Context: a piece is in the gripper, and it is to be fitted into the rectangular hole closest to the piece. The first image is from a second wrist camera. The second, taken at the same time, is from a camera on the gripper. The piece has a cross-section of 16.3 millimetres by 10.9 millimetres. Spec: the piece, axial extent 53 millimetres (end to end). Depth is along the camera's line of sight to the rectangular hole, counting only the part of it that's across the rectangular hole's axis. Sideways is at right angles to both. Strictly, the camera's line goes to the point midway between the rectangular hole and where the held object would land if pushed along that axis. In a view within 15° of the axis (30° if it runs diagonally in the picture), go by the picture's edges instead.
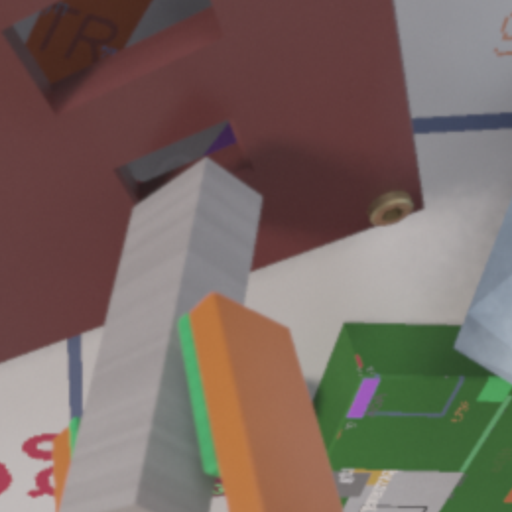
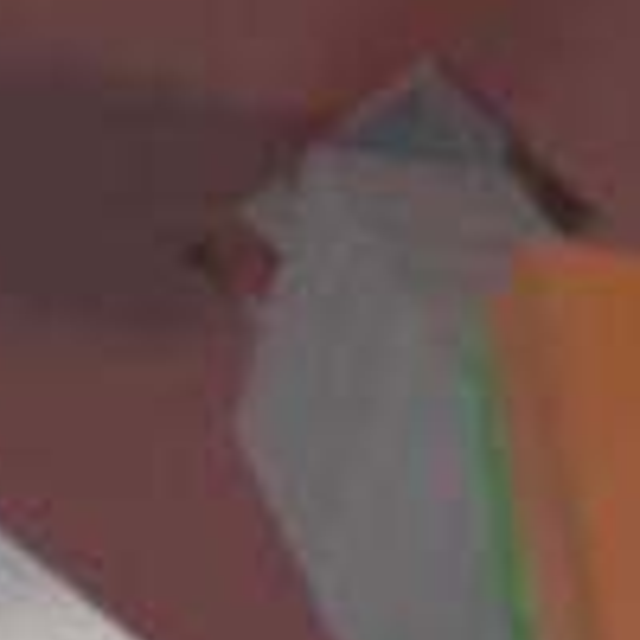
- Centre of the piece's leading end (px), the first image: [195, 202]
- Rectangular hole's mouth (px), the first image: [184, 170]
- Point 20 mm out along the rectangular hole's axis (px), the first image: [213, 275]
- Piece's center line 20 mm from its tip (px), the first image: [172, 312]
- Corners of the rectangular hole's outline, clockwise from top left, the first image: [118, 170], [229, 122], [249, 170], [145, 213]
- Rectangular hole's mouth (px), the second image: [385, 234]
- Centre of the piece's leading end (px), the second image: [371, 303]
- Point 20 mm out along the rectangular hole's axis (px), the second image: [360, 467]
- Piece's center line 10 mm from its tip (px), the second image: [427, 395]
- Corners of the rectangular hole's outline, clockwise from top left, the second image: [195, 251], [432, 71], [582, 216], [343, 383]
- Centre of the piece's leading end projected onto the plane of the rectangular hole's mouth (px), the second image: [378, 234]
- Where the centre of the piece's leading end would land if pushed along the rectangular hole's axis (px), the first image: [186, 170]

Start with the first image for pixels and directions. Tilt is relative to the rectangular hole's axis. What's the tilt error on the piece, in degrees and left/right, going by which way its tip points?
20° right

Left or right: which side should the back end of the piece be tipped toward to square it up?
Right

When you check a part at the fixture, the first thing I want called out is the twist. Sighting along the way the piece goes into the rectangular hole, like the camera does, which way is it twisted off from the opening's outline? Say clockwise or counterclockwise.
counterclockwise

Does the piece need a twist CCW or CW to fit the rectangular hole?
It needs a 31° twist CW.

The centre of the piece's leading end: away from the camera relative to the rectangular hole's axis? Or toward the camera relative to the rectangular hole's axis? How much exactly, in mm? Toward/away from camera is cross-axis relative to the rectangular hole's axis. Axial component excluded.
0.2 mm away

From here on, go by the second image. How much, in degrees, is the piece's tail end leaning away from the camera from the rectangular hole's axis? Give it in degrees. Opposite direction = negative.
-9
